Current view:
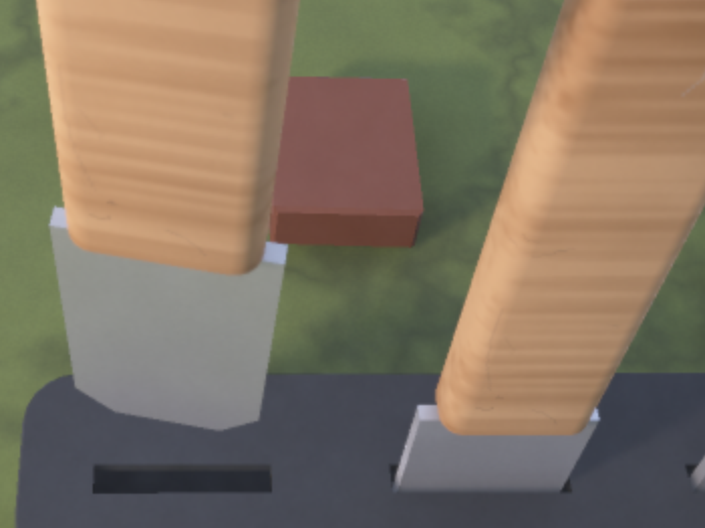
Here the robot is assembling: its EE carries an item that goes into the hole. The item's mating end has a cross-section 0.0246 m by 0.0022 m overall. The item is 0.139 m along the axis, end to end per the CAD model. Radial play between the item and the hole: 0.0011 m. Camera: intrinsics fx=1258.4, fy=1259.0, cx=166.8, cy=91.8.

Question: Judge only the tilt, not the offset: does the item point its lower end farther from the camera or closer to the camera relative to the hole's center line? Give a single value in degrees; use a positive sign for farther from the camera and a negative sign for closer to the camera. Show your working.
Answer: If it were straight, the item would be seen about 27° from end-on
It's seen about 20° from end-on
Its upper end leans 27 - 20 = 7° closer to the camera, so its lower end points farther from the camera
Answer: 7
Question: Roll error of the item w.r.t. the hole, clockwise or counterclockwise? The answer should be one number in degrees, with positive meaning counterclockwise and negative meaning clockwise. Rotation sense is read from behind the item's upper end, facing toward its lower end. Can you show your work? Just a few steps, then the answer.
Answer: Across its lower end, its midline runs from (115, 407) to (220, 426)
Matched to the hole, that would run from (114, 417) to (221, 417)
So it's rolled about 11° clockwise
Answer: -11
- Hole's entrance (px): (182, 478)
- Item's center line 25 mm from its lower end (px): (167, 343)
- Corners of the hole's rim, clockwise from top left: (93, 464), (270, 464), (272, 493), (92, 493)
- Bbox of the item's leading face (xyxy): [114, 404, 221, 430]
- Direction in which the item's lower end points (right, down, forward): [0.00, 0.57, 0.82]
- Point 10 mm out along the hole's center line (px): (182, 449)
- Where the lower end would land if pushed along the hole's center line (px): (168, 482)
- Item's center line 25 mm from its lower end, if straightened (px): (167, 322)
